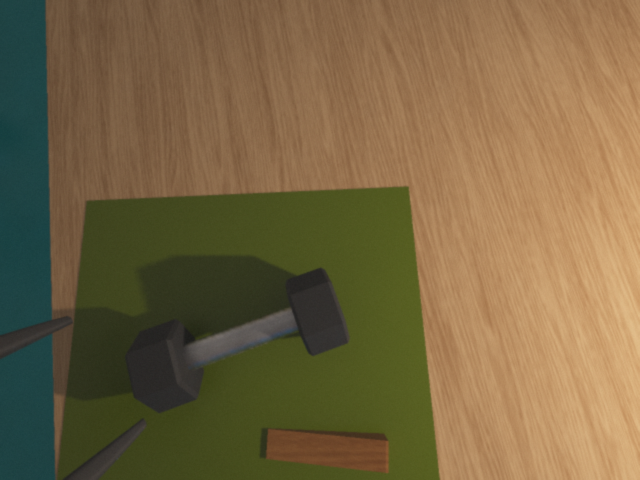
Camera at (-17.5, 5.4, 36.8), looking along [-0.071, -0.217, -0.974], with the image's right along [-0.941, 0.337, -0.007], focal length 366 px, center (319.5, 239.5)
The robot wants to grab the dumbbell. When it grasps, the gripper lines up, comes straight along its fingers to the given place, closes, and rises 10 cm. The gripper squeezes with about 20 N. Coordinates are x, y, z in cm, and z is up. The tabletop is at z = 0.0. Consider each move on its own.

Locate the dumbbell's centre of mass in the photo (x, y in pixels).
(243, 337)

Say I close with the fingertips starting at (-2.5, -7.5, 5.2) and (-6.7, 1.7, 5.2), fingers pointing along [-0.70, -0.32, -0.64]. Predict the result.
A finger hits the dumbbell on the way in.

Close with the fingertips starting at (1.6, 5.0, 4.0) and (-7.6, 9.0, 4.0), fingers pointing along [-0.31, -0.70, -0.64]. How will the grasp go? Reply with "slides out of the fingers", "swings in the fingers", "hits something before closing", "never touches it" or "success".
slides out of the fingers
